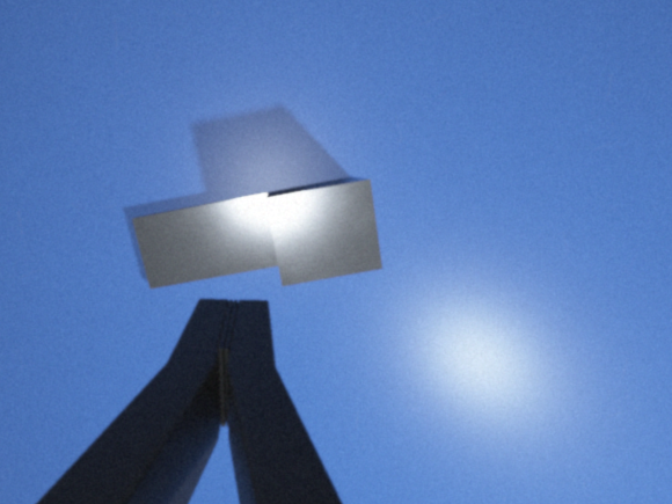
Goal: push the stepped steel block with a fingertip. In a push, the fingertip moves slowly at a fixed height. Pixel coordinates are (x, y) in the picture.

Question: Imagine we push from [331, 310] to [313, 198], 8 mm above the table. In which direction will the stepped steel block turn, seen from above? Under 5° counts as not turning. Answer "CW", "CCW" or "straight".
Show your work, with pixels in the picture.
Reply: In the picture, it goes mostly up.
The center of mass is at [294, 229].
The push's line passes right of the center of mass.
Pushing up, right of the center of mass, turns it counterclockwise.
Answer: CCW
